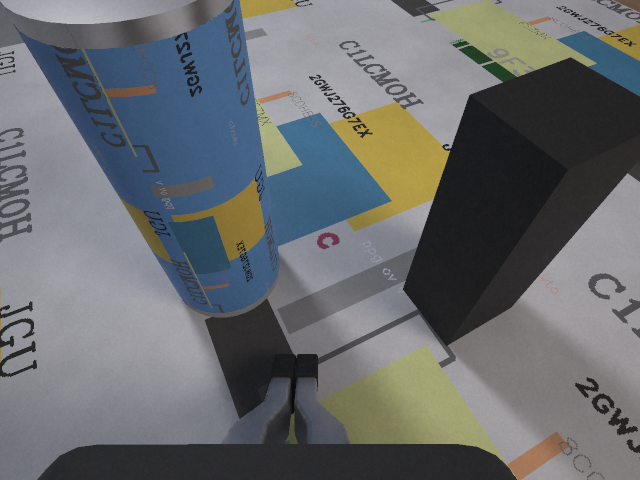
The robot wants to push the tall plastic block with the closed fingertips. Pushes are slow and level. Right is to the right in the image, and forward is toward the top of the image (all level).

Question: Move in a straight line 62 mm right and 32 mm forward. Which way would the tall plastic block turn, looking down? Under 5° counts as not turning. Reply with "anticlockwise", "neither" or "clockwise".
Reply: neither

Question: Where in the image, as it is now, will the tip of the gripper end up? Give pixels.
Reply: [434, 302]

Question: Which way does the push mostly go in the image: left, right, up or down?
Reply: right
